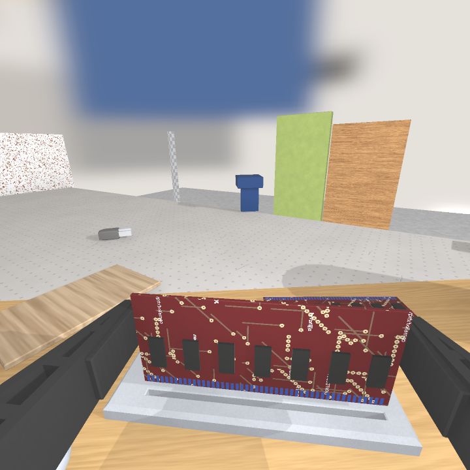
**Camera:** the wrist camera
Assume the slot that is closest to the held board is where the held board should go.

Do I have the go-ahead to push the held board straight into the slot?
Yes. It's lined up and straight, so guide it straight in.
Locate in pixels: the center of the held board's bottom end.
(259, 391)
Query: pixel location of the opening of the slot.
(259, 402)
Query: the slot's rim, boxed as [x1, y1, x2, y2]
[148, 388, 382, 418]
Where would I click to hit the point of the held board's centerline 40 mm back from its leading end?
(262, 309)
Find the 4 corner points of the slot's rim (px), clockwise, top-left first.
(151, 388), (379, 412), (382, 418), (148, 394)
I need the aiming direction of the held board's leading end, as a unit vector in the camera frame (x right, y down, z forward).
[0.01, 0.94, 0.34]
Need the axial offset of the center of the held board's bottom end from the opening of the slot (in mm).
6.7 mm
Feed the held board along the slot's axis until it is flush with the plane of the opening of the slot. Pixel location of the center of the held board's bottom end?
(259, 402)
